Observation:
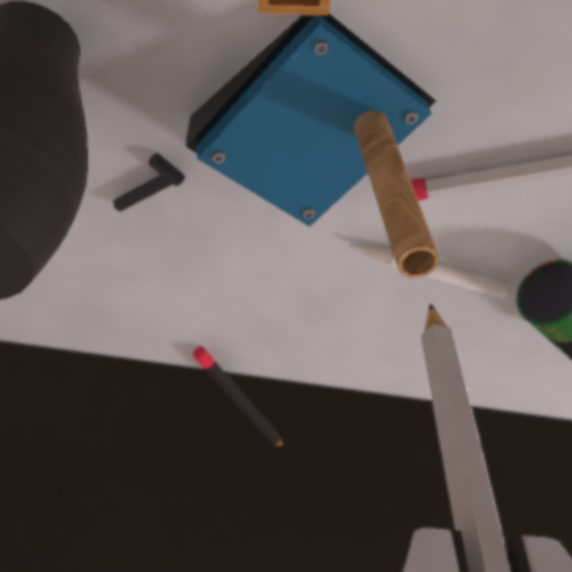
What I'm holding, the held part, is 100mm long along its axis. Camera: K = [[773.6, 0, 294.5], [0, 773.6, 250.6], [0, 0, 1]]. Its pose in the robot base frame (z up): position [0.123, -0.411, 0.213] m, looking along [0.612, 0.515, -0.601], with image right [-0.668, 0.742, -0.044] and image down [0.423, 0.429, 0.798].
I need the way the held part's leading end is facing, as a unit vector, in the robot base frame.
[0.31, 0.28, -0.91]

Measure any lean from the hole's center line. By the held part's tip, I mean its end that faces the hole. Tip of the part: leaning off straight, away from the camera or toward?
Away

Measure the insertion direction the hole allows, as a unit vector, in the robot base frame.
[0.24, 0.00, -0.97]

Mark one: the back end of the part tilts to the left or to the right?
left

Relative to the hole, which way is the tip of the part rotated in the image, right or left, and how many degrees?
Right, 4 degrees

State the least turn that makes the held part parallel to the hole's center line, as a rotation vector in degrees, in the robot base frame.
[-16, 4, -4]
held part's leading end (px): (430, 305)
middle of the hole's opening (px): (418, 262)
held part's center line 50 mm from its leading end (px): (457, 431)
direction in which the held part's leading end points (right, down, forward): [0.04, -0.48, 0.88]
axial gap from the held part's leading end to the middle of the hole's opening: 16.1 mm
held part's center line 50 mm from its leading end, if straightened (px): (486, 467)
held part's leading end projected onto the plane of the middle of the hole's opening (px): (416, 264)
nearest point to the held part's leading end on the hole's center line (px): (432, 303)
